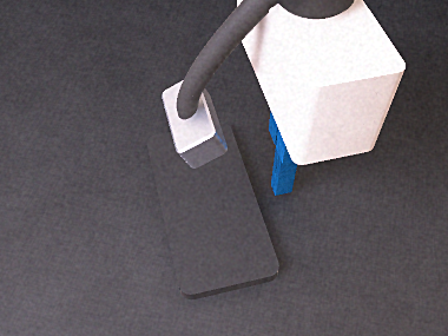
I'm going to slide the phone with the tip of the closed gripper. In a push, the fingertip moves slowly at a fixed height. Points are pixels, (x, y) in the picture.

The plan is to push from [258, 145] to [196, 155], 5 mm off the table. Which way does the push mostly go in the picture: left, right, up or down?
left

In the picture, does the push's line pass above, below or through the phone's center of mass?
Above it

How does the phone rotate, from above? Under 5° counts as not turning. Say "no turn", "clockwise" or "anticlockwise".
anticlockwise
